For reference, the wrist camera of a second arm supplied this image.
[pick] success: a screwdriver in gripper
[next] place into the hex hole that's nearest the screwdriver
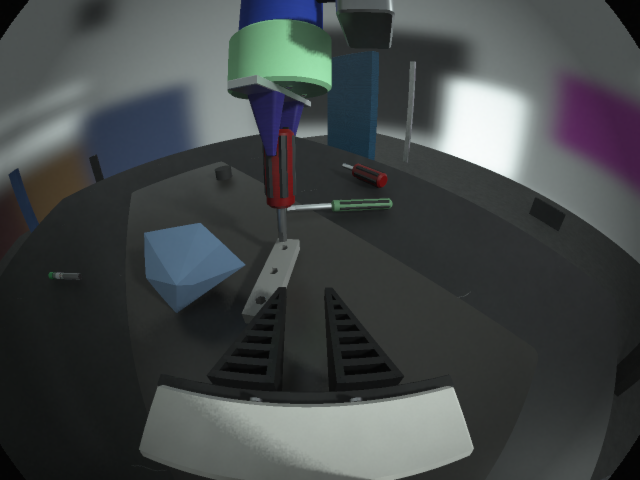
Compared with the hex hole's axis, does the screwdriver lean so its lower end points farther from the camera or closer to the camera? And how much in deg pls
Closer, 10 degrees
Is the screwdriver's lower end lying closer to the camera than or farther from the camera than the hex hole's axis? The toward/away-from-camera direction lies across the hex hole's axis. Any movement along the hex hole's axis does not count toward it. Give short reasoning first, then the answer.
Lower end at [282, 240], hex hole at [283, 247]
Gap along the axis ≈ 4.8 mm
Pushed straight in, it lands at [283, 245]
Its miss has a component of 2.6 px farther from the camera
Scale that way ≈ 0.64 px/mm
Offset = 2.6 / 0.64 = 4.1 mm
Answer: Farther
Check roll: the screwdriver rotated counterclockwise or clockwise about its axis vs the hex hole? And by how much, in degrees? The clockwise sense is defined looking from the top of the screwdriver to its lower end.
Can't tell exactly from this view: somewhere between 36 degrees clockwise and 8 degrees counterclockwise. I'd look again from closer, or from another side.
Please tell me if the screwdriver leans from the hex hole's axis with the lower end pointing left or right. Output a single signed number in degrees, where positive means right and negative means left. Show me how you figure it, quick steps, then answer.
Lower end at [282, 240]
50 mm back along its center line: [280, 186]
If it were straight, that would be at [277, 189]
The difference has a component of 3.3 px right
At about 1.22 px/mm, that's 3.3 / 1.22 = 2.7 mm
Its top leans asin(2.7 / 50) = 3° that way, so its lower end points left
Answer: -3
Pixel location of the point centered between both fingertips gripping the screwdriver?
[280, 154]
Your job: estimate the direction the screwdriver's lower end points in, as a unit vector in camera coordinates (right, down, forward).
[0.00, 0.91, 0.42]
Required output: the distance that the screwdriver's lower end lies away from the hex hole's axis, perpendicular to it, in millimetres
4.0 mm
